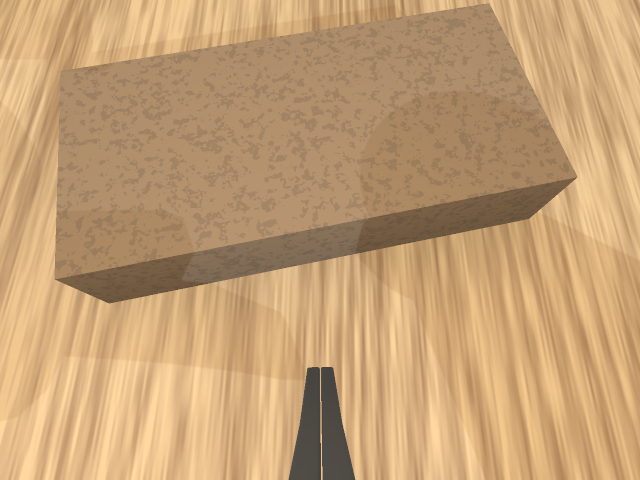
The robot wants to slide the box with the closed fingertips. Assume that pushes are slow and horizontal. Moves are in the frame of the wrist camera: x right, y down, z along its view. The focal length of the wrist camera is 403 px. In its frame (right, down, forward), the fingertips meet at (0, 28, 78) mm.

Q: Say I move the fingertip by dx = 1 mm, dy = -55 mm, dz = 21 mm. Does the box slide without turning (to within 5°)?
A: No.

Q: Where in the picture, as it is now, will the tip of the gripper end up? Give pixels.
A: (326, 133)

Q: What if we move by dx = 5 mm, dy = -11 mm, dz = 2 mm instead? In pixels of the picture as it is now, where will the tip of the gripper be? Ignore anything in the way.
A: (343, 324)
